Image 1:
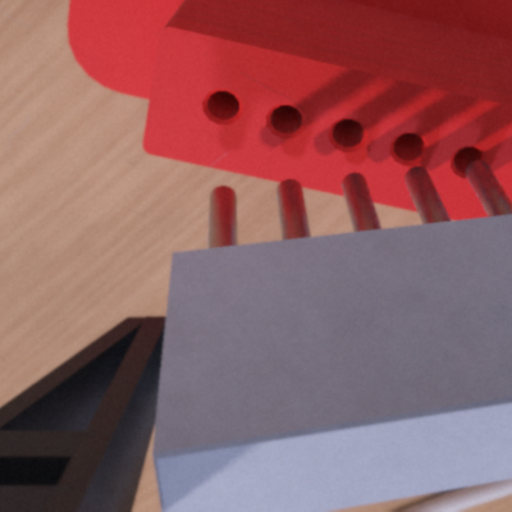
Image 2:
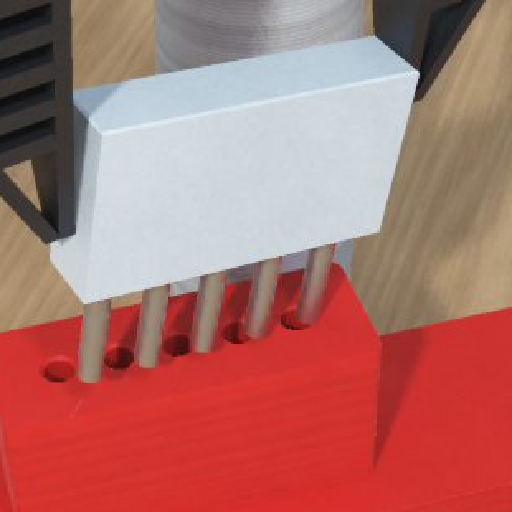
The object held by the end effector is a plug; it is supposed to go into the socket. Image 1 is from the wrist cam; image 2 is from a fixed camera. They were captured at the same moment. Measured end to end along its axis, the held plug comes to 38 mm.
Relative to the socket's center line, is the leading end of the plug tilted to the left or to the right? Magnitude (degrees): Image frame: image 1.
left, 11°
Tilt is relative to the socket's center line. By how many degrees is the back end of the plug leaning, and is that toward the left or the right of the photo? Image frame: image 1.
11°, toward the right.
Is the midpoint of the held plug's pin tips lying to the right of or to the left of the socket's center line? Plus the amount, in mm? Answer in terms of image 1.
right, 1 mm
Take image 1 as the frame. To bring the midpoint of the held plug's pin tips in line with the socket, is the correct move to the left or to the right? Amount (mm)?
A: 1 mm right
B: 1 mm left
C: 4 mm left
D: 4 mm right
B
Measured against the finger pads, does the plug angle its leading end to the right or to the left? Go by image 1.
left
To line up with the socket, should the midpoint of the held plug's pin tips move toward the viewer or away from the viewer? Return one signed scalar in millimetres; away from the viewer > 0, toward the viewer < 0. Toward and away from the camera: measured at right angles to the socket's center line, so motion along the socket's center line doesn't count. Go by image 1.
-5
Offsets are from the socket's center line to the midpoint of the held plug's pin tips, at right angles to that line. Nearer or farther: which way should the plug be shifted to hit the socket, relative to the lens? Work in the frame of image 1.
Nearer
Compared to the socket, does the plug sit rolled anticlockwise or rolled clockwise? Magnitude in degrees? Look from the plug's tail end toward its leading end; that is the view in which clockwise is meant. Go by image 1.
anticlockwise, 14°
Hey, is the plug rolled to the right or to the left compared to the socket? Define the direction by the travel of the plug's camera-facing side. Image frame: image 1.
left
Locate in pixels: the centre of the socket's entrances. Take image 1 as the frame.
(348, 135)
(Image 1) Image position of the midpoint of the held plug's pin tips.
(353, 183)
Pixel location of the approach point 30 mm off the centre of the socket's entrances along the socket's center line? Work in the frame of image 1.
(338, 300)
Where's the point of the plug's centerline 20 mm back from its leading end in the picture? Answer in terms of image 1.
(386, 292)
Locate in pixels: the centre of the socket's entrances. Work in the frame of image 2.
(178, 342)
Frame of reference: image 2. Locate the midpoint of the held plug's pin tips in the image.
(201, 344)
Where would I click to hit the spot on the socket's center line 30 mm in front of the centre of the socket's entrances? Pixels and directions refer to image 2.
(167, 158)
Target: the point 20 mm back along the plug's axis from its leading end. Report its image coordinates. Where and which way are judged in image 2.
(224, 215)
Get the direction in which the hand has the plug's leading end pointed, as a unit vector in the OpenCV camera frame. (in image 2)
[-0.10, 0.76, 0.64]
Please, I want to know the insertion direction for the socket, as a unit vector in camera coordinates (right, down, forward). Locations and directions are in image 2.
[0.07, 0.71, 0.70]
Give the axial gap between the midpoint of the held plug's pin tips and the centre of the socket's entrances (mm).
3 mm
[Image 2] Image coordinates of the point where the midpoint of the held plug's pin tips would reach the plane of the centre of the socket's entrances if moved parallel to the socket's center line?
(202, 363)
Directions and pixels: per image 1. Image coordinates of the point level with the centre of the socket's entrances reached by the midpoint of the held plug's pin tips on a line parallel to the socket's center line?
(354, 169)
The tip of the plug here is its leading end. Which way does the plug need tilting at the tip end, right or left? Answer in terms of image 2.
Right
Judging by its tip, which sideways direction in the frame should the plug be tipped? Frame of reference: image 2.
Right
